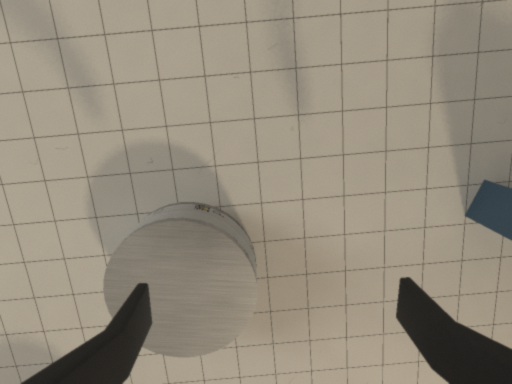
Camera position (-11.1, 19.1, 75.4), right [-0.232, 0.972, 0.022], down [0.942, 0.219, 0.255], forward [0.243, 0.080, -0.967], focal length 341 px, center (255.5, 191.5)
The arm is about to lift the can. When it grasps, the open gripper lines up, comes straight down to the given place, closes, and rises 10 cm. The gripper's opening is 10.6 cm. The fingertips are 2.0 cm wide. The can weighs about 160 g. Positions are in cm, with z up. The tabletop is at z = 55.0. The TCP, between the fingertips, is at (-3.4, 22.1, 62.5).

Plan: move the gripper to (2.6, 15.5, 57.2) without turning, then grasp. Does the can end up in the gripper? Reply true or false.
false
